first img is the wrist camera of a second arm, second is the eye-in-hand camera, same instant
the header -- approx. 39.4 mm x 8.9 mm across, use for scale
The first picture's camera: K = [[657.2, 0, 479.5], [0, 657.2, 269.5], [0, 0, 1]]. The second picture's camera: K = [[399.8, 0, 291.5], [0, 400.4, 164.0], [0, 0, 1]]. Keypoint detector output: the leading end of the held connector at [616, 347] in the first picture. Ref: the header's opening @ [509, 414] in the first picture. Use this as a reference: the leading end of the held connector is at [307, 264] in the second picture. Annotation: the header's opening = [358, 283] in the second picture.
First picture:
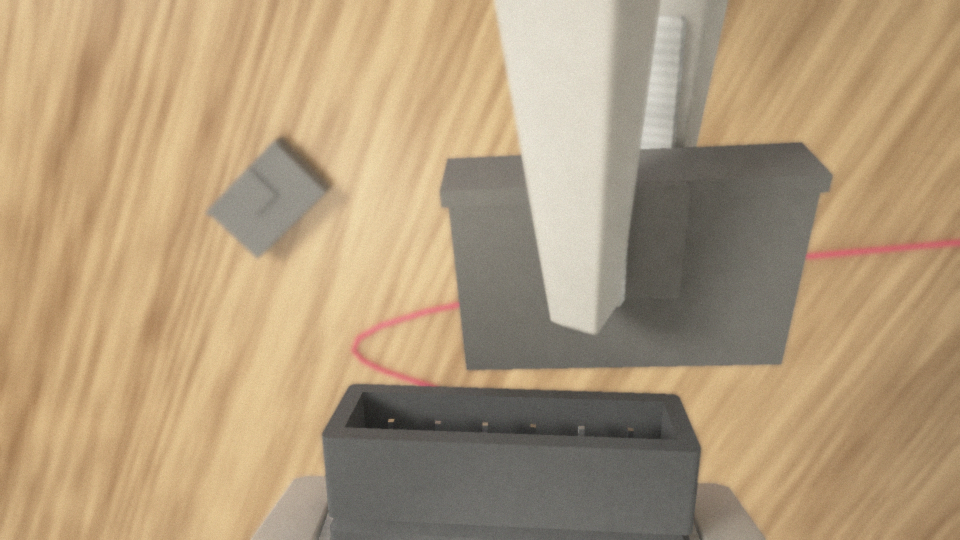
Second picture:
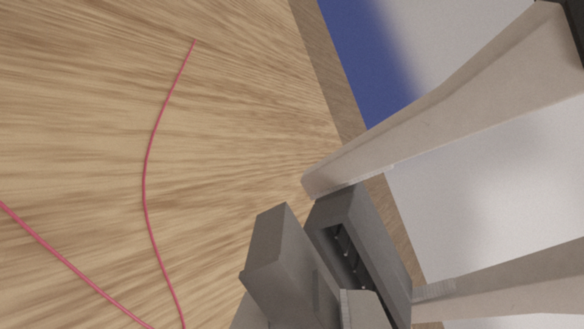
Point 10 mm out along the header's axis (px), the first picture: [509, 340]
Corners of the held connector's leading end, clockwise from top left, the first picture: [470, 331], [760, 324], [781, 366], [466, 372]
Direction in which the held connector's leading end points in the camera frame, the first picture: [0.07, 0.84, 0.53]
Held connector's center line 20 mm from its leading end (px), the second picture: [307, 320]
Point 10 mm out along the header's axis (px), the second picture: [352, 309]
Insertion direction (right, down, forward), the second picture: [0.28, -0.44, 0.85]
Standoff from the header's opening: 6.1 mm
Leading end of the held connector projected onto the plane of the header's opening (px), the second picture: [313, 250]
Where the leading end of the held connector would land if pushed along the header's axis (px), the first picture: [614, 389]

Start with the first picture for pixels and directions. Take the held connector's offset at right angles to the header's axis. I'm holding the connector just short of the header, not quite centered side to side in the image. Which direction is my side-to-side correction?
Leftward.

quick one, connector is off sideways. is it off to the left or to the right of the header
to the right

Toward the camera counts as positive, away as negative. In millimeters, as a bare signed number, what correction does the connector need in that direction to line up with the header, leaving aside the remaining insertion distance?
8.3

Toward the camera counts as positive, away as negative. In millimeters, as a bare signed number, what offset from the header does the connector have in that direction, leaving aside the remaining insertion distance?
-8.3

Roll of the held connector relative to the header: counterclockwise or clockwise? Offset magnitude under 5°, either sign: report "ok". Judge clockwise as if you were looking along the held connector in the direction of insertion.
ok

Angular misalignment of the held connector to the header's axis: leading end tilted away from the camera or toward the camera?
Away

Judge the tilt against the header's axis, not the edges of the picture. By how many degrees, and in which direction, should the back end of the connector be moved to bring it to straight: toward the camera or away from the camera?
15°, away from the camera

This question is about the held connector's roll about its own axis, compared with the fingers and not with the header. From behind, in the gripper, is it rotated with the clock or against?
against

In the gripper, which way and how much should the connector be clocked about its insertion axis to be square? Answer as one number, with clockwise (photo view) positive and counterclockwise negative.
28°

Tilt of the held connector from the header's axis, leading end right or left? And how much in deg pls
Right, 2°

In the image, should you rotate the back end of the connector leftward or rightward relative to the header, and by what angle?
Rightward, 2°

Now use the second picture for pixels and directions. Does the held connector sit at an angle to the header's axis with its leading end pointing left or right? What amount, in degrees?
Left, 13°
